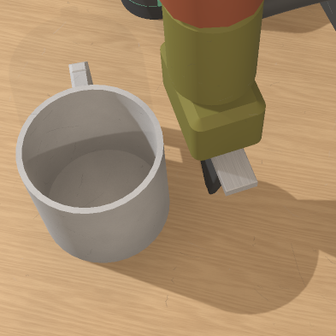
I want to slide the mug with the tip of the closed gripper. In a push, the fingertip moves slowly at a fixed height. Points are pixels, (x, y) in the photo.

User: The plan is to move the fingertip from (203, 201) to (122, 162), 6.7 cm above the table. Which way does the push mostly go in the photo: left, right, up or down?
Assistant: left

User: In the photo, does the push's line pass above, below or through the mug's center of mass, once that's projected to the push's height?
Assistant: Through it

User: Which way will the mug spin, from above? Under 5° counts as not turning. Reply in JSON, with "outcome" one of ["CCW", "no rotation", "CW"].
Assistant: {"outcome": "no rotation"}
